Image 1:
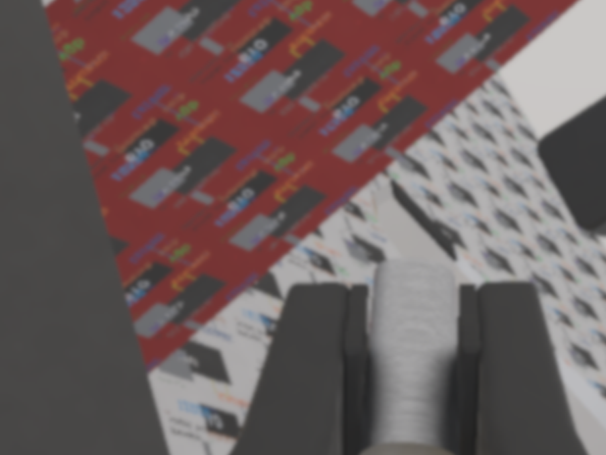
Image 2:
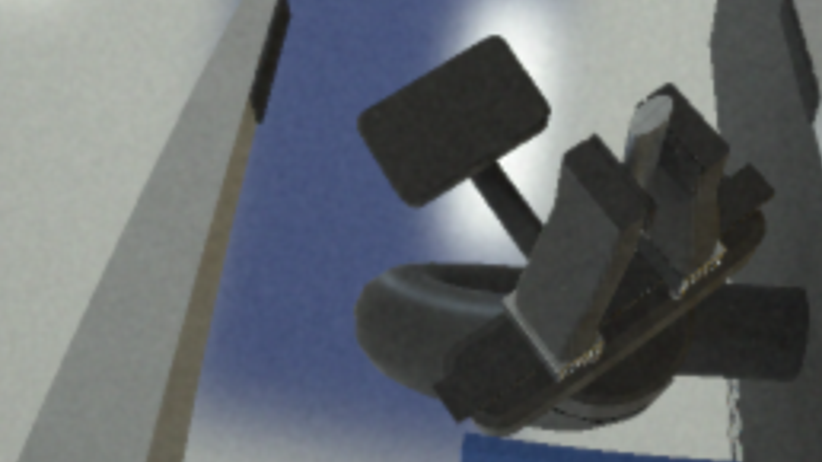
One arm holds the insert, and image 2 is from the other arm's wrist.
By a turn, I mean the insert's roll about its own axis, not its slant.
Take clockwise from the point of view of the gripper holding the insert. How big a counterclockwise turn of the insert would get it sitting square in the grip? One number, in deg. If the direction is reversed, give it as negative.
7
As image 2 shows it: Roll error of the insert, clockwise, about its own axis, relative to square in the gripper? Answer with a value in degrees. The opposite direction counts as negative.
-7
